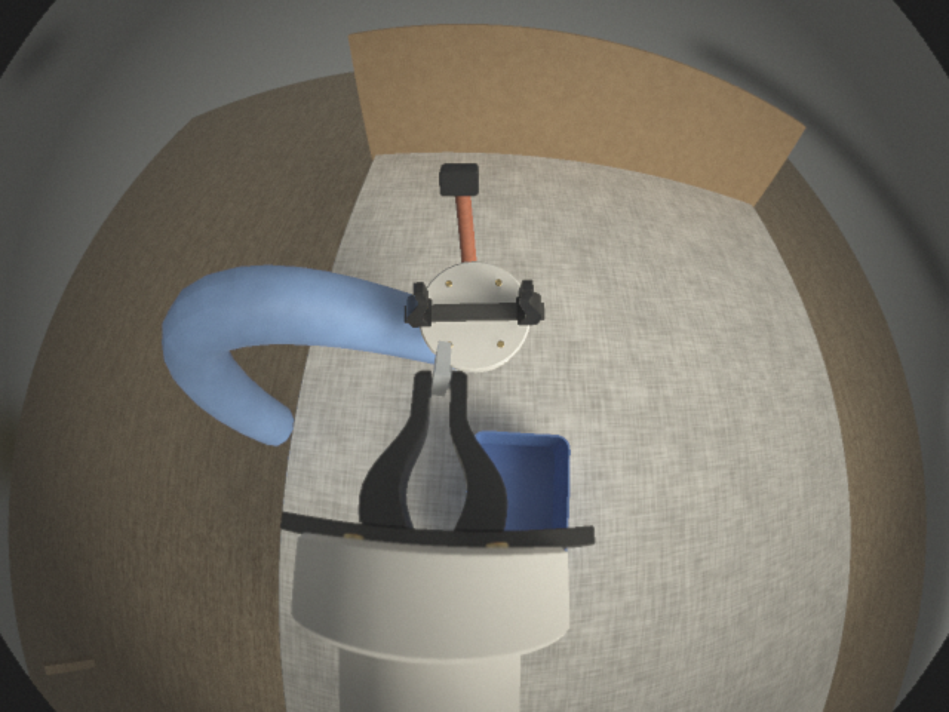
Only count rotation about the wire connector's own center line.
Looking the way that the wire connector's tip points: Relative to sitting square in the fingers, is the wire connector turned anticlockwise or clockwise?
clockwise
